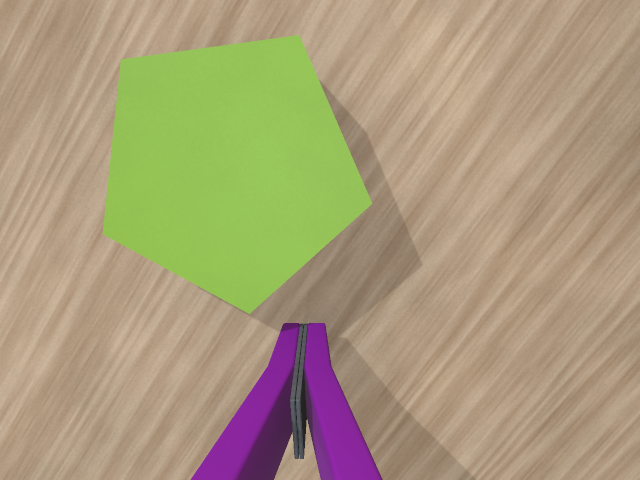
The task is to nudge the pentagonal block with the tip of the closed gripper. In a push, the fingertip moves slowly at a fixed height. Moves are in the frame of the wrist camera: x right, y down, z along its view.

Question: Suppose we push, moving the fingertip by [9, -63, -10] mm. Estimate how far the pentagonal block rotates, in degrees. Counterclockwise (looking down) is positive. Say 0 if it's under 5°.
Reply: 29

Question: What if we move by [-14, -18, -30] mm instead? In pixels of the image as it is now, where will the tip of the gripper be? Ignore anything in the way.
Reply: [248, 316]
